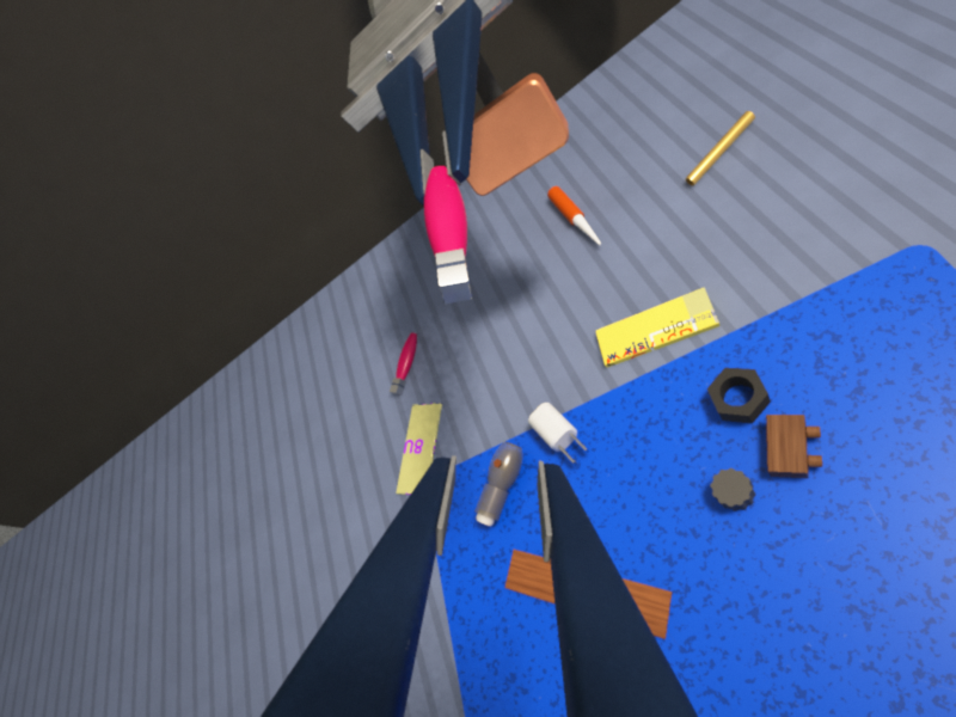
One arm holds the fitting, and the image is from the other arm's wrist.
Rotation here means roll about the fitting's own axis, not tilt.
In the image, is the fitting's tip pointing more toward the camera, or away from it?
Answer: toward
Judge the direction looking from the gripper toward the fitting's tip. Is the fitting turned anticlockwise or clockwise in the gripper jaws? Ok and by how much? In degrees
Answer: anticlockwise, 31°
